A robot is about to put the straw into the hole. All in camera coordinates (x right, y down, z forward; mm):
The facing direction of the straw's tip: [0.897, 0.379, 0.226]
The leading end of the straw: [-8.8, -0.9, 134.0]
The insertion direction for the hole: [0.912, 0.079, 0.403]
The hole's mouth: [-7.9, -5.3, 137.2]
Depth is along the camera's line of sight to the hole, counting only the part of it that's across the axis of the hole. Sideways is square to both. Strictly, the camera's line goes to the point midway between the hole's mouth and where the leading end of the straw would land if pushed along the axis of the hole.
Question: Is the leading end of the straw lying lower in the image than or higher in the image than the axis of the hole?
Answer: Lower
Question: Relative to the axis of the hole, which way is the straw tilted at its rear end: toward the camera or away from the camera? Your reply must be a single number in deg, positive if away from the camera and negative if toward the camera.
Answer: +10
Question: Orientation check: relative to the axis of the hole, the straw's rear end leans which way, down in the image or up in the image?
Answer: Up
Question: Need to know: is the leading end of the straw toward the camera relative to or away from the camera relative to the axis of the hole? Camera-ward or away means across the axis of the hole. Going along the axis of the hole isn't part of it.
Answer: Toward
